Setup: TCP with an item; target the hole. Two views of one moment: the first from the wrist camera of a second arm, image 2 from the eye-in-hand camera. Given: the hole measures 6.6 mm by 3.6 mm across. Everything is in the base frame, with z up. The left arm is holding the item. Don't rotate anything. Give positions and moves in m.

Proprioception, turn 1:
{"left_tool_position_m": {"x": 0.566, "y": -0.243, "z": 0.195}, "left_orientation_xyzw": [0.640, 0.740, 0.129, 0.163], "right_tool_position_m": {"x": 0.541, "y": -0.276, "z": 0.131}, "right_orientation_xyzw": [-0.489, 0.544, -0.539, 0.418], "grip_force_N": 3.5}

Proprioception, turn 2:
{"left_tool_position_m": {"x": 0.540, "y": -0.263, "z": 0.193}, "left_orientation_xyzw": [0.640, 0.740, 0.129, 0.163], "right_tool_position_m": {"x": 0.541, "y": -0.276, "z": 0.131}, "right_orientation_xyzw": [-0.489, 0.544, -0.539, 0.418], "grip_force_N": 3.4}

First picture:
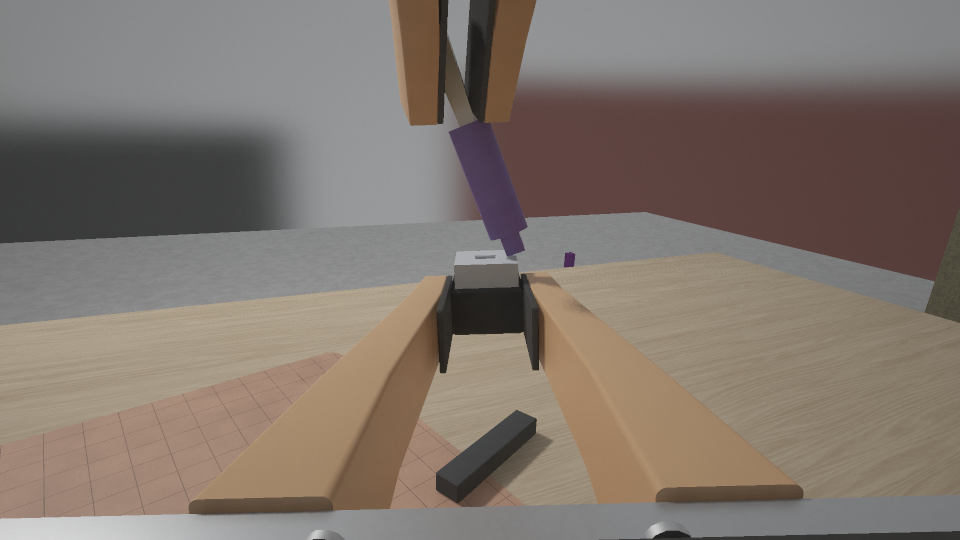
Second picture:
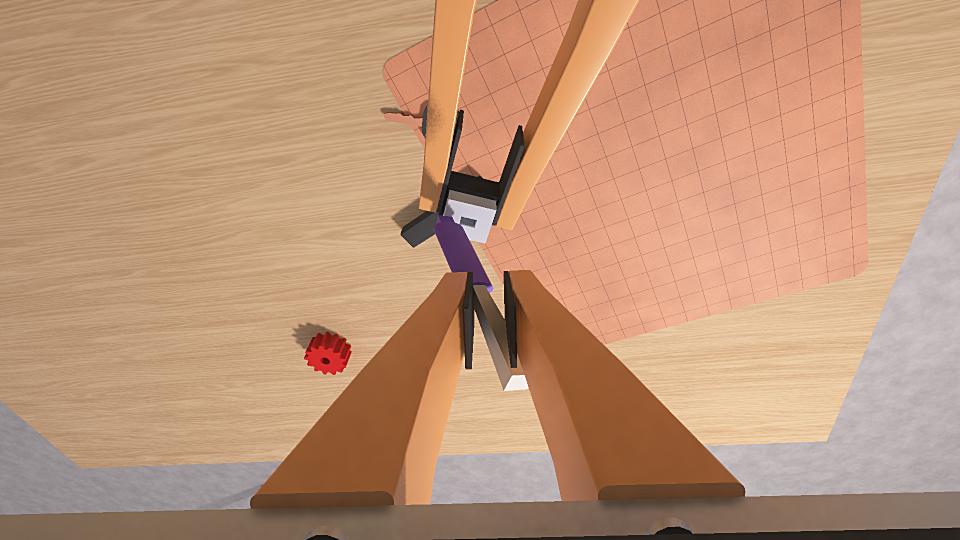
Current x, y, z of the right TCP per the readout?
{"x": 0.541, "y": -0.276, "z": 0.131}

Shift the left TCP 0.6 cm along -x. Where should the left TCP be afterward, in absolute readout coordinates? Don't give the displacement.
{"x": 0.534, "y": -0.263, "z": 0.193}

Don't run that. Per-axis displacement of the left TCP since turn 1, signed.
{"x": -0.026, "y": -0.020, "z": -0.002}
